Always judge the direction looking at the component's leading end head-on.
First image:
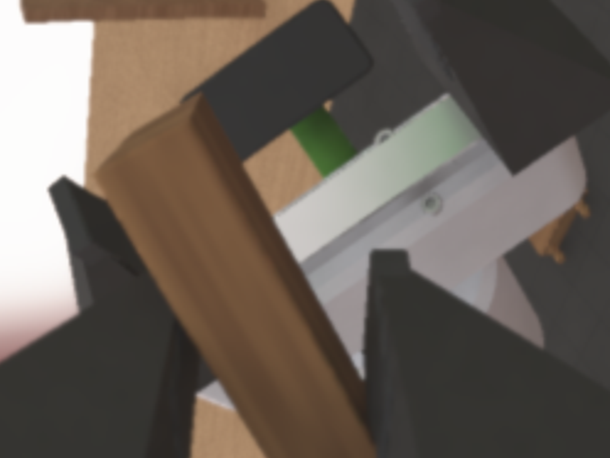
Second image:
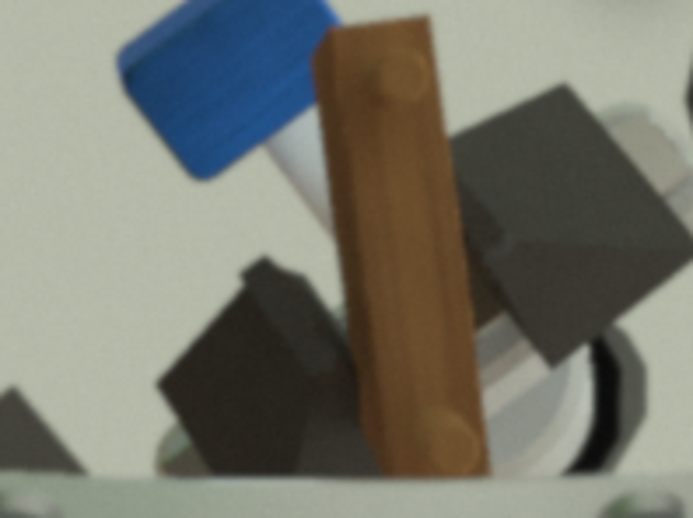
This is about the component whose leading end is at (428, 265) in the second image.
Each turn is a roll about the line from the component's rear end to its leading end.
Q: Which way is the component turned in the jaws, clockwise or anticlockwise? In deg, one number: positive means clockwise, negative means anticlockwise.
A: 29
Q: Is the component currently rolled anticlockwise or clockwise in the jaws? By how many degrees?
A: 29° clockwise
